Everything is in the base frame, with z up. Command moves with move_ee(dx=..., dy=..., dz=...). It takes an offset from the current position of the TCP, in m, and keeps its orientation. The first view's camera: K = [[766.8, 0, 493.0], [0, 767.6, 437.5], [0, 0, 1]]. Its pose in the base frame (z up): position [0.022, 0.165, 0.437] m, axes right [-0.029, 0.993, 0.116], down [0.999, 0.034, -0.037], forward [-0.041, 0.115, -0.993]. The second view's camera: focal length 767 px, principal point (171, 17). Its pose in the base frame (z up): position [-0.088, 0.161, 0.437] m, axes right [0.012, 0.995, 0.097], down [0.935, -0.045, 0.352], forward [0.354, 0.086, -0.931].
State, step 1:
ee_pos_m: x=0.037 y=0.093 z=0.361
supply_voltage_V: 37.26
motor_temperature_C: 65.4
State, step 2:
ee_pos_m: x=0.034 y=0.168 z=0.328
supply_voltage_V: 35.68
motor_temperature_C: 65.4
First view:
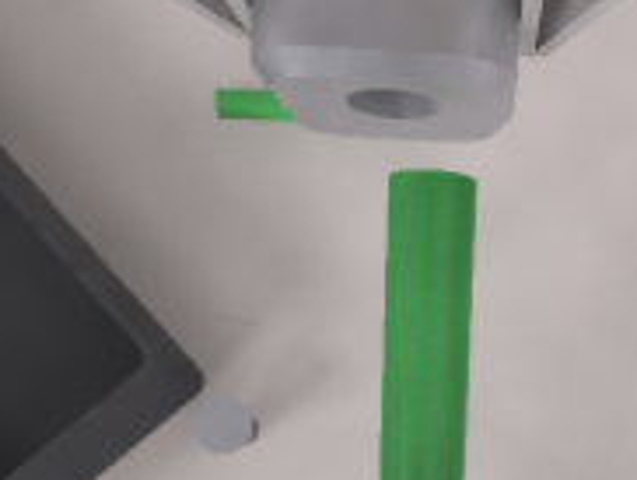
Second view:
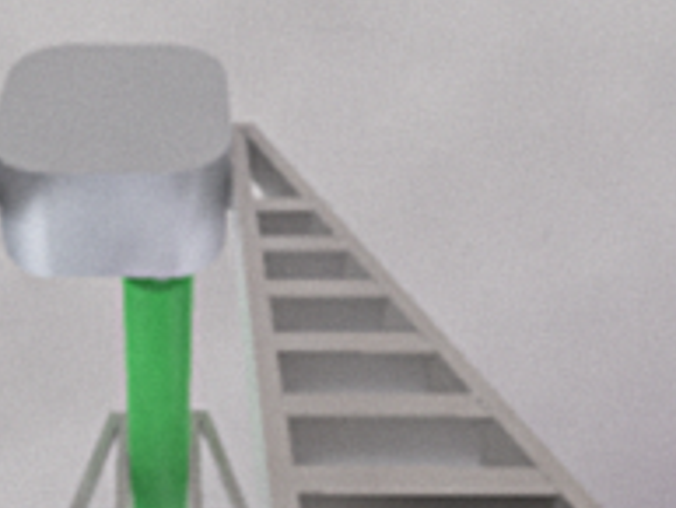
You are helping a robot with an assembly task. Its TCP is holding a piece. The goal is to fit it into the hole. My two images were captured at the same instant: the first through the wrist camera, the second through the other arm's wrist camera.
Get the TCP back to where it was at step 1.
move_ee(dx=0.003, dy=-0.075, dz=0.033)
